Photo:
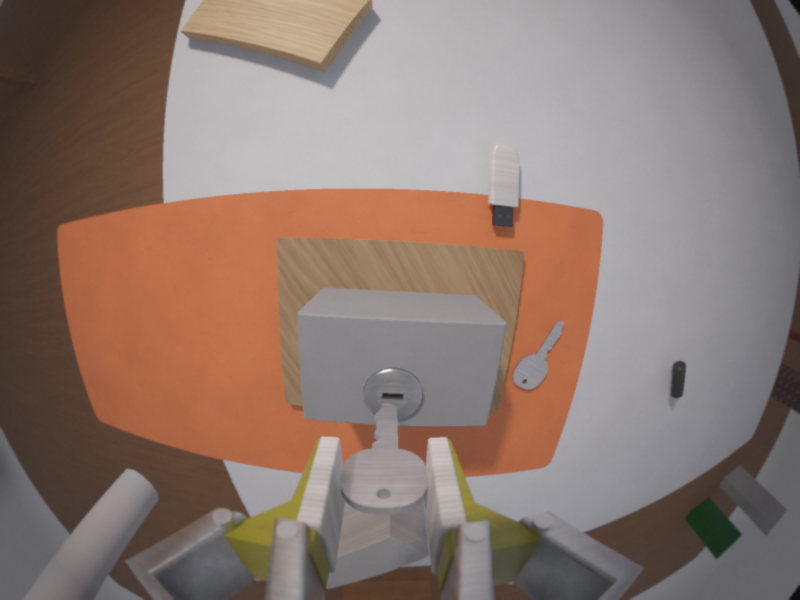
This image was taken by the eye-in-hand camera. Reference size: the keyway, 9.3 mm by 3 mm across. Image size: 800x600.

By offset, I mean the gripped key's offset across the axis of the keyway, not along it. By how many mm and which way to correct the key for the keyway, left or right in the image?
2.8 mm right
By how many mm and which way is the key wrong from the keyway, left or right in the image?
2.8 mm left
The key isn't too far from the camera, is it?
No, it isn't.
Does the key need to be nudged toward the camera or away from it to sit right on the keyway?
Away from it
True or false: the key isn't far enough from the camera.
True
